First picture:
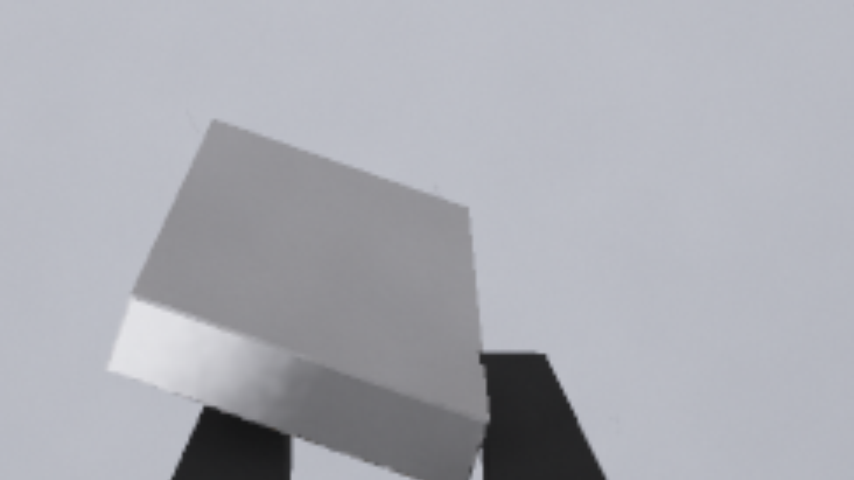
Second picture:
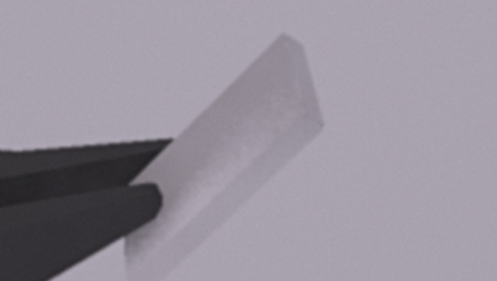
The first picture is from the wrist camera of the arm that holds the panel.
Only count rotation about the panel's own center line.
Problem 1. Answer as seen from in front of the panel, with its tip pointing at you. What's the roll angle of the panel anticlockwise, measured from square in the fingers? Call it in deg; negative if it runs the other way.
20

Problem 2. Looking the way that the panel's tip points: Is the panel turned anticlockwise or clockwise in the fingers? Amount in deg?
clockwise, 20°
